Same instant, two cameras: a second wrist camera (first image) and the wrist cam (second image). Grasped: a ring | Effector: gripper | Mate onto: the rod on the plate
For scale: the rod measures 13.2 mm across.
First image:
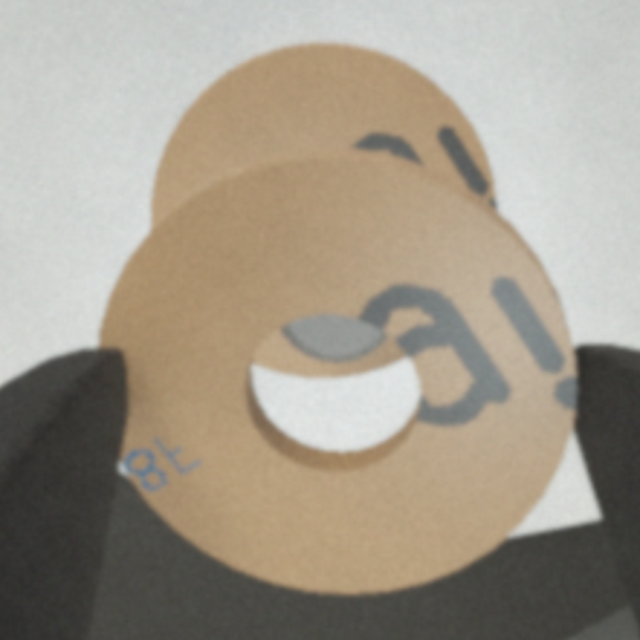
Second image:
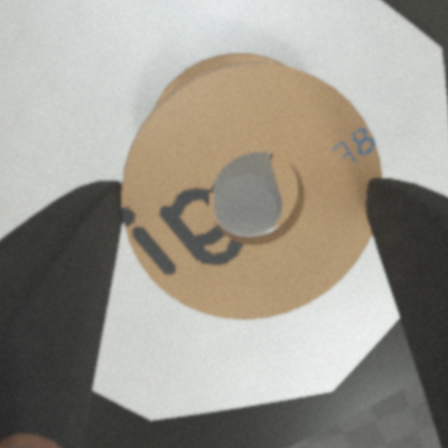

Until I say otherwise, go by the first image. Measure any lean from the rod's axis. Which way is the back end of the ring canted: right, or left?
It's canted left.
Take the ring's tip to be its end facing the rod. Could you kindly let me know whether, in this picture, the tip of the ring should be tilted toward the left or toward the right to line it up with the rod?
The tip should be tilted toward the left.
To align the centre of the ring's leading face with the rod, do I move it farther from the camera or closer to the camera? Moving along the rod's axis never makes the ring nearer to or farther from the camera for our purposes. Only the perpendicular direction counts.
Closer
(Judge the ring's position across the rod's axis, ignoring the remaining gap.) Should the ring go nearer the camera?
Yes
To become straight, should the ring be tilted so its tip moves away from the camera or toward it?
It should be tilted so its tip moves away from the camera.
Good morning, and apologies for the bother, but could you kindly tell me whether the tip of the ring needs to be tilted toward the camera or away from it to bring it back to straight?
Away
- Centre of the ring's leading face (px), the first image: [336, 376]
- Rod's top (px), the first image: [337, 306]
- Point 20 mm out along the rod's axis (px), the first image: [347, 377]
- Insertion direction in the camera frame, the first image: [0.02, -0.40, 0.92]
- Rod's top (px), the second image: [248, 209]
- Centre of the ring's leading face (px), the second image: [252, 192]
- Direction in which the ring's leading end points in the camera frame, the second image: [-0.13, -0.33, 0.94]
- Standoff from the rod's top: 5 mm
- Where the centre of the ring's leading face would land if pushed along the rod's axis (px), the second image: [250, 181]
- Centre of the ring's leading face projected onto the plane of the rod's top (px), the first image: [334, 357]
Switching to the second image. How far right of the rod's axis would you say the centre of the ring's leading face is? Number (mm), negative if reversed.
1
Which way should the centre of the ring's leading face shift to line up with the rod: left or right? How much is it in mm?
Left, 1 mm
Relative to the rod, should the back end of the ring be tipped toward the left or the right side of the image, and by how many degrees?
Toward the left side, 9 degrees
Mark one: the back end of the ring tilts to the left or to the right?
right
